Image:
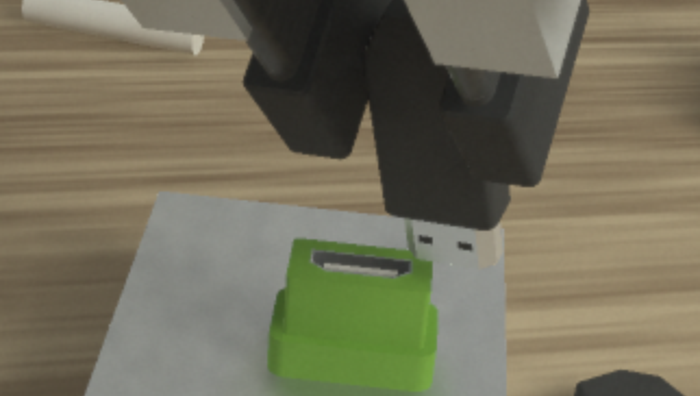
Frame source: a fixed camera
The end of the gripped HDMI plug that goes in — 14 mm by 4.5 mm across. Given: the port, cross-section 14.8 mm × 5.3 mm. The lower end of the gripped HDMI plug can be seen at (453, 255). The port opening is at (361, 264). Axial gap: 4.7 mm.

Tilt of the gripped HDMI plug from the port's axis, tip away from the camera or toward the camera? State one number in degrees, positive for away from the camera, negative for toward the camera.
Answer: 11

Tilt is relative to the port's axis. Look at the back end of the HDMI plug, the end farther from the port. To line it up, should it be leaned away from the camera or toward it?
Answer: Away

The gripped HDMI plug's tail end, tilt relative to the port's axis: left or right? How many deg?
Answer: Left, 12 degrees

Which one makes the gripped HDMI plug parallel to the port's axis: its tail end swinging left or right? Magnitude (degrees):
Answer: Right, 12 degrees

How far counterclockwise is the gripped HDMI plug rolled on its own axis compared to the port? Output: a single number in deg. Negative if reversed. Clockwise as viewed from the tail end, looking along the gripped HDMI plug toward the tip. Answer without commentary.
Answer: -20

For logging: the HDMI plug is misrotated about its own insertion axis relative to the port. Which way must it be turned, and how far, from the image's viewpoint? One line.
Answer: counterclockwise 20 degrees

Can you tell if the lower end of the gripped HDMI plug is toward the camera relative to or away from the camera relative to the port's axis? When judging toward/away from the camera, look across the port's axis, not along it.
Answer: Toward
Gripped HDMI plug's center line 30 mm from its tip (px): (433, 83)
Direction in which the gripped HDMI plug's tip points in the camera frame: [0.14, 0.68, 0.72]
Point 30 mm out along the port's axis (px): (380, 78)
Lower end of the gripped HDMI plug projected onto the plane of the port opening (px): (449, 283)
